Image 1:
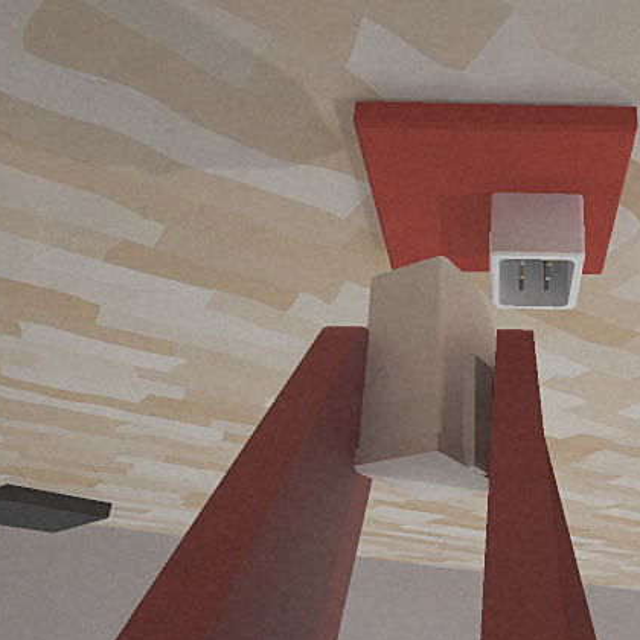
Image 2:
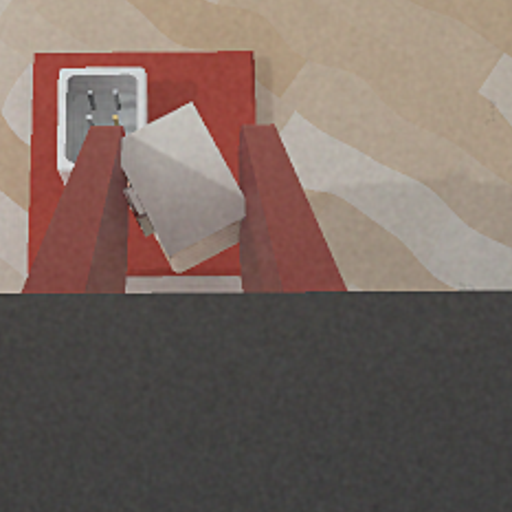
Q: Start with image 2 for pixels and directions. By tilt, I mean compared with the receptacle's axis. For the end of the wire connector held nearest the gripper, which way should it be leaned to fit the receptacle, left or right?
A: right

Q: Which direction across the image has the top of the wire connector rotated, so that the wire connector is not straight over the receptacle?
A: Left

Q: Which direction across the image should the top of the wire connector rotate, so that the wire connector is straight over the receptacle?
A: Right

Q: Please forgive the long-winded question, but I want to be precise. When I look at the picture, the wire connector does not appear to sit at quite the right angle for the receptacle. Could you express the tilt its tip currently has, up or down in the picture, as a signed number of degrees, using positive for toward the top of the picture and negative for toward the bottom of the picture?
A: +2°

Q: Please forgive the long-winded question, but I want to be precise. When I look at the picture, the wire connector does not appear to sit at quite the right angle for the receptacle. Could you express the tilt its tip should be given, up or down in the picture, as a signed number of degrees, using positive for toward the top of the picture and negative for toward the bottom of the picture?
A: -2°

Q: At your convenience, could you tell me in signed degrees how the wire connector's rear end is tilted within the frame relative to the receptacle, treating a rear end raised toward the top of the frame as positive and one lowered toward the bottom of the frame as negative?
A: -2°

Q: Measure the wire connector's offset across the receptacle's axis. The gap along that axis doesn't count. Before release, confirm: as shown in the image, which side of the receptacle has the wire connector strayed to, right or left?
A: Right

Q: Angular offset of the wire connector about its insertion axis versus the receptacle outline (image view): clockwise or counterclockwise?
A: counterclockwise

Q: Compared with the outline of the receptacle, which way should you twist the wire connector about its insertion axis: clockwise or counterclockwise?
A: Twist it clockwise.

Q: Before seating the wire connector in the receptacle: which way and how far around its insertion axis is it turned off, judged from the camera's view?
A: counterclockwise 27°

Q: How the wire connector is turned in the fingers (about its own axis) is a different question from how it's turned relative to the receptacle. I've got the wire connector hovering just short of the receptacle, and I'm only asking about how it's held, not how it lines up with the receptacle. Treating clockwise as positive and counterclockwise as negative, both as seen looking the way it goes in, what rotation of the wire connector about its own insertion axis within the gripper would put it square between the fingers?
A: 27°

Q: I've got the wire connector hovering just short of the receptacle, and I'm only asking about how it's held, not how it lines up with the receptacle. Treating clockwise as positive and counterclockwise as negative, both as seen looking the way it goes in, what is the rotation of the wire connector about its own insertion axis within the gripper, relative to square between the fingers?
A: -27°

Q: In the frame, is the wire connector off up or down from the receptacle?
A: down

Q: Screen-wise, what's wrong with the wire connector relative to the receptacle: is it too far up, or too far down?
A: It's too far down on the screen.

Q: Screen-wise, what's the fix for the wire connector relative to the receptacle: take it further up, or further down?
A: Take it further up on the screen.
